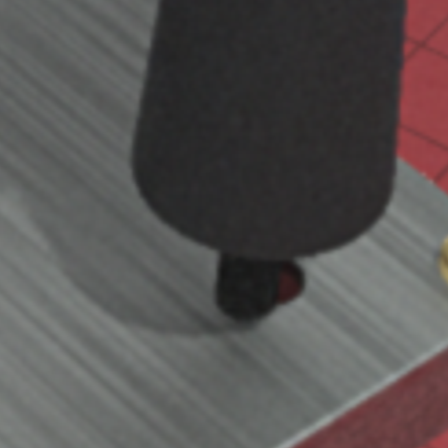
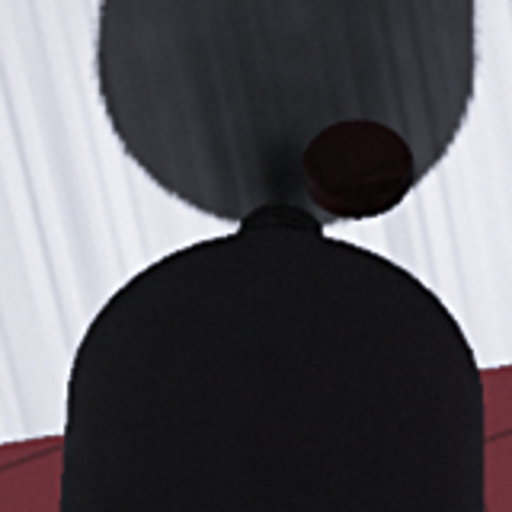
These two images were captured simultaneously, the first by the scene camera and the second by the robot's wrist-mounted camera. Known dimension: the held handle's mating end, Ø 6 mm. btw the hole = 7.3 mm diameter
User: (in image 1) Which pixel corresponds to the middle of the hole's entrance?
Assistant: (266, 278)
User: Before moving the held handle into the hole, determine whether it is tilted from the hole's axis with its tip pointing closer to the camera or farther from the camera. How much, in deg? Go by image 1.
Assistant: 0.0°
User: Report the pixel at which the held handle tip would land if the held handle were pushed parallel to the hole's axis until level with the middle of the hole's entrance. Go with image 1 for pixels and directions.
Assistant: (243, 319)
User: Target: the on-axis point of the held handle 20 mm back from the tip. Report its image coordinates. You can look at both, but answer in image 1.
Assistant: (265, 144)
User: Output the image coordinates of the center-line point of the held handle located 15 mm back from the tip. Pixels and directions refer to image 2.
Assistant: (275, 386)
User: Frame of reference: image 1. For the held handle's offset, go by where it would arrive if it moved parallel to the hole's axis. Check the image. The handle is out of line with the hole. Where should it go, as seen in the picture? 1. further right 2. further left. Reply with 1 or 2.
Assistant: 1
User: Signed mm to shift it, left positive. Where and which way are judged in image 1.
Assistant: -1.7 mm
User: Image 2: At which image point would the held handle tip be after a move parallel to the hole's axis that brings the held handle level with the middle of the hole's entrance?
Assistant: (280, 218)
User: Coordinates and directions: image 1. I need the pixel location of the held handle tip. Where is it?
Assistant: (245, 300)
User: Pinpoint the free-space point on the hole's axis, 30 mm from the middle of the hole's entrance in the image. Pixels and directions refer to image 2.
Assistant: (367, 477)
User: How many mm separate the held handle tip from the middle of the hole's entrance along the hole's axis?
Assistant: 2.6 mm
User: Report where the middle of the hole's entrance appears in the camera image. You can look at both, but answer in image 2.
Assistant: (357, 170)
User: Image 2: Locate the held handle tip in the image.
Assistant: (280, 240)
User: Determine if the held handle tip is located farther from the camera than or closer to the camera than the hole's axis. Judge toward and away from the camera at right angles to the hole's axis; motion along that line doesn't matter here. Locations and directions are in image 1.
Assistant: closer
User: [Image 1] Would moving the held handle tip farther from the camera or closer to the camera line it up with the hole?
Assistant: farther
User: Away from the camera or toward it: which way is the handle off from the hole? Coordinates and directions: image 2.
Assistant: away
